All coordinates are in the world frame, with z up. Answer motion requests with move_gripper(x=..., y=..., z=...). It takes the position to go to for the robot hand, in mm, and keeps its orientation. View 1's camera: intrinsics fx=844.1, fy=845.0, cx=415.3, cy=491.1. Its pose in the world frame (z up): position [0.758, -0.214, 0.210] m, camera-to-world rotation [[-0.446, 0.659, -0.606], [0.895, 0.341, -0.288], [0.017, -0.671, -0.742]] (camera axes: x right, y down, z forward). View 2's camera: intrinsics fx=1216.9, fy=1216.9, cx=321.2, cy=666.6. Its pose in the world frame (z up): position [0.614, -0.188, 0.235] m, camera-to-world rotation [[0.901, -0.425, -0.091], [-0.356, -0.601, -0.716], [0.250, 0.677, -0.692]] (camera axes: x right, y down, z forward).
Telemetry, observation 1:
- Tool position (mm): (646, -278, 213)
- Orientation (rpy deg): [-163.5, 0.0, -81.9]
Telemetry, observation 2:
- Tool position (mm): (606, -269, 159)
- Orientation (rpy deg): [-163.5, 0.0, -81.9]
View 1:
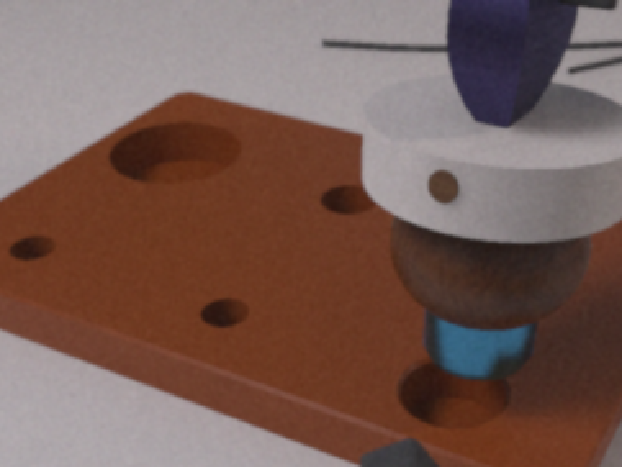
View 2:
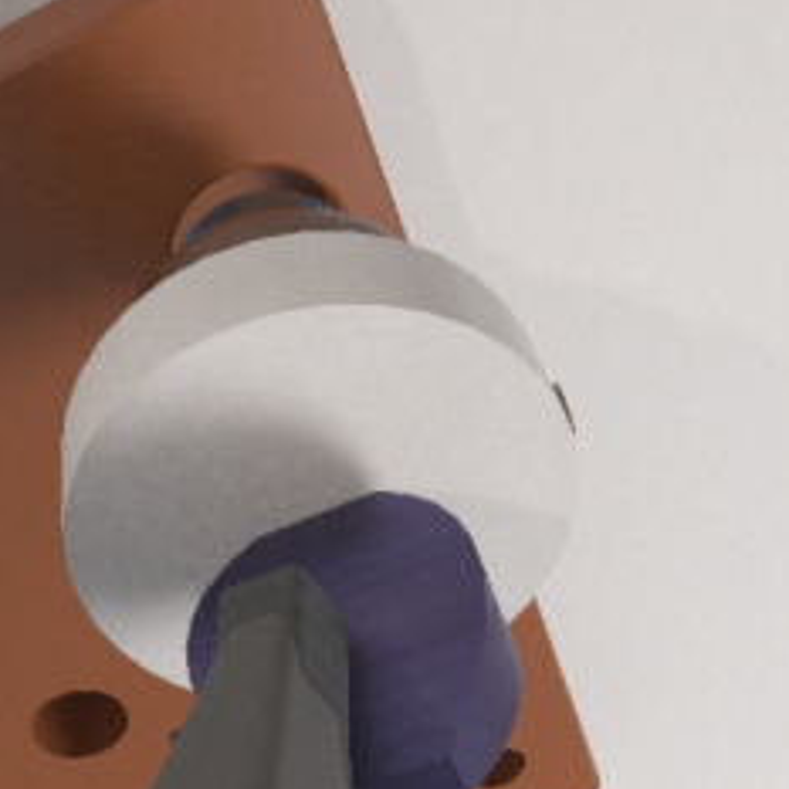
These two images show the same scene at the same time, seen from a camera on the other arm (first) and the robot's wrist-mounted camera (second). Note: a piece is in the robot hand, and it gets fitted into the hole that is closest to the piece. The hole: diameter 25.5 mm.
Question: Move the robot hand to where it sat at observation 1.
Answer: move_gripper(x=646, y=-278, z=213)
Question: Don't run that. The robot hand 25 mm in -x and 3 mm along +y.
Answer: move_gripper(x=581, y=-266, z=159)
